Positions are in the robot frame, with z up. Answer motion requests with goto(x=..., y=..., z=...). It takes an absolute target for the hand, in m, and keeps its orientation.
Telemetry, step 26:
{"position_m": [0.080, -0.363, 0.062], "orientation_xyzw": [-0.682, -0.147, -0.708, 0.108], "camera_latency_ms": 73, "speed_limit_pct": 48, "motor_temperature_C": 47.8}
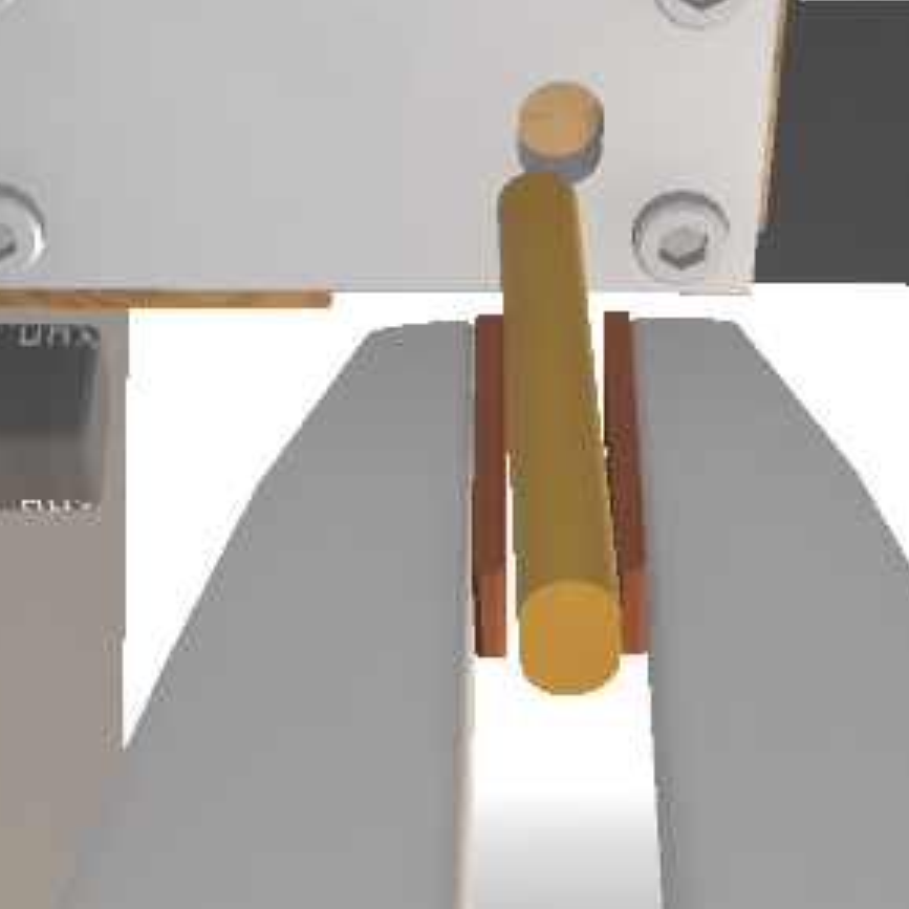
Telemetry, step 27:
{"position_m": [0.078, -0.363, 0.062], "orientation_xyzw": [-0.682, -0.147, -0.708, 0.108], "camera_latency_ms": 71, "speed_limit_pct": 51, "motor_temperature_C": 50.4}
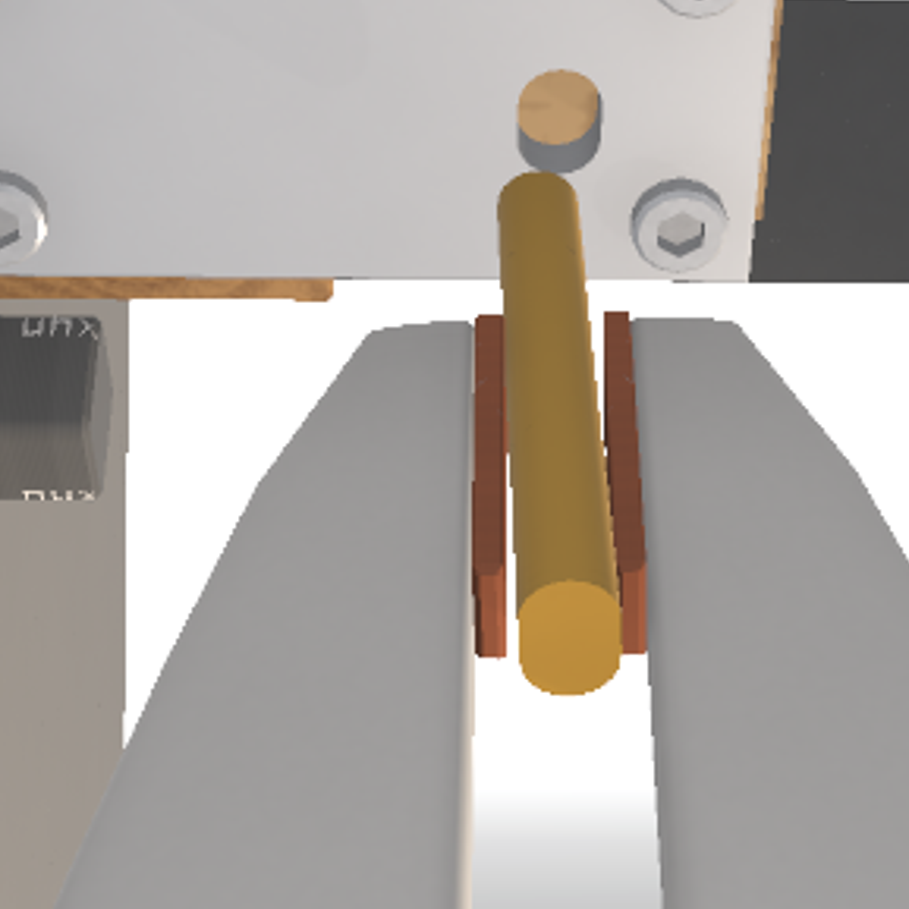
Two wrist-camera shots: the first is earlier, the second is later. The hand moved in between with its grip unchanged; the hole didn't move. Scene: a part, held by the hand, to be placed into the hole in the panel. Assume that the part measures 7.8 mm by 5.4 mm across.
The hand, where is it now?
[0.078, -0.363, 0.062]
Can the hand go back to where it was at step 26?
goto(x=0.080, y=-0.363, z=0.062)
